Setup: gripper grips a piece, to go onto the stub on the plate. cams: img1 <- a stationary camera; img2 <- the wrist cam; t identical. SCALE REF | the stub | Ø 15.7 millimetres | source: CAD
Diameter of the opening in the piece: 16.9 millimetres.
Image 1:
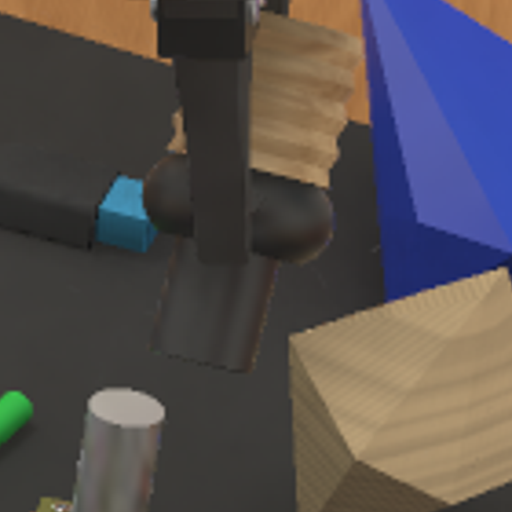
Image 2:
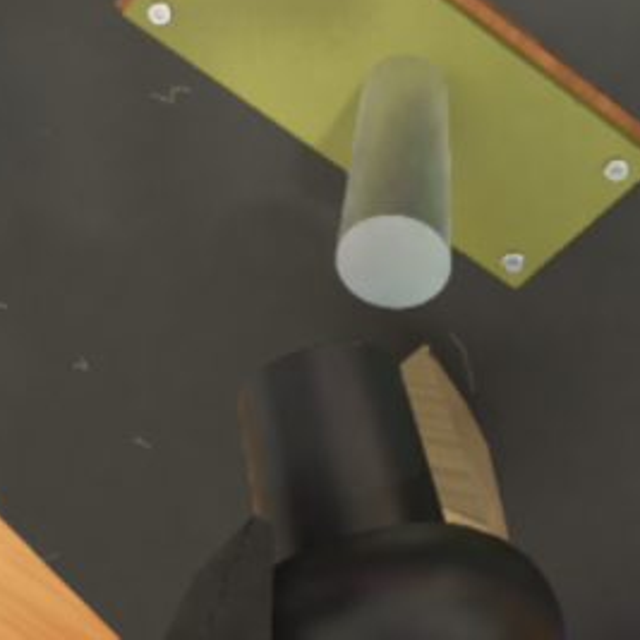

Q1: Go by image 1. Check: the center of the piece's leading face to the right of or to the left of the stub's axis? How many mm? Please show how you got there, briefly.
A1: Leading end at [199, 362], stub at [126, 407]
Gap along the axis ≈ 13.9 mm
Pushed straight on, it lands at [189, 421]
Its miss has a component of 64.0 px to the right
Scale that way ≈ 4.9 px/mm
Offset = 64.0 / 4.9 = 13.1 mm
Final answer: Right, 13.1 mm
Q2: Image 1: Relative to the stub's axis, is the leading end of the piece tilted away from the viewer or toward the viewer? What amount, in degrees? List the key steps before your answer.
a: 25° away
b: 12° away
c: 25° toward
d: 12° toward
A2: If it were straight, the piece would be seen about 63° from end-on
It's seen about 88° from end-on
Its rear end leans 88 - 63 = 25° away from the viewer, so its leading end points toward the viewer
Final answer: c
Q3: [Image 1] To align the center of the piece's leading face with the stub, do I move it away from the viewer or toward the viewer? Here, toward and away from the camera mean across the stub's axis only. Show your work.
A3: Image 1: leading end at [199, 362], stub at [126, 407]
Image 2: leading end at [319, 386], stub at [393, 262]
Let g be the gap along the axis, d the offset away from image 1's camera, and s the offset to the right in image 1
s ≈ 13.1 mm
In image 1 it looks 11.5 mm out along the axis: 0.88 g + 0.47 d - 0.01 s = 11.5
In image 2 it looks -8.3 mm across the axis (right is positive): 0.84 d - 0.54 s = -8.3
Solving: g = 14.0 mm, d = -1.5 mm
Final answer: Away
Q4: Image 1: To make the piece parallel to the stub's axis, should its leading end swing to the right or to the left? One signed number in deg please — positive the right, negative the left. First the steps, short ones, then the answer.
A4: Leading end at [199, 362]
50 mm back along its center line: [260, 119]
If it were straight, that would be at [240, 135]
The difference has a component of 18.4 px to the right
At about 5.09 px/mm, that's 18.4 / 5.09 = 3.6 mm
Its rear end leans asin(3.6 / 50) = 4° that way, so its leading end points to the left
Final answer: 4
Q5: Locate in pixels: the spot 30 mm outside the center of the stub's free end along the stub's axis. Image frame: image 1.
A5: [148, 276]
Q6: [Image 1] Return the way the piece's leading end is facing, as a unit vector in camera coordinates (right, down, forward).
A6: [-0.23, 0.97, 0.11]
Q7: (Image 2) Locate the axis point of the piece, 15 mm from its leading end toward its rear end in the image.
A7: [346, 503]
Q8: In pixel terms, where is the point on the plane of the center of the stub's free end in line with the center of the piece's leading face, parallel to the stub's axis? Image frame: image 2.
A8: [330, 314]
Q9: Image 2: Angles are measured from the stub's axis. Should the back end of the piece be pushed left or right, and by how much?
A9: Left, 19°
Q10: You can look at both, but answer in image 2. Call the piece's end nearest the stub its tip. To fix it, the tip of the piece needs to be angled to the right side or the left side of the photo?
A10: It needs to be angled to the right side.
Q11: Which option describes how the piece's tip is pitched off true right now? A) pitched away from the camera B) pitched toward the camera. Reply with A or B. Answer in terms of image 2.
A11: B
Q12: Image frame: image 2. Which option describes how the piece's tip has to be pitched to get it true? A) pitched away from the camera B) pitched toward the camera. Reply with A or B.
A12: A
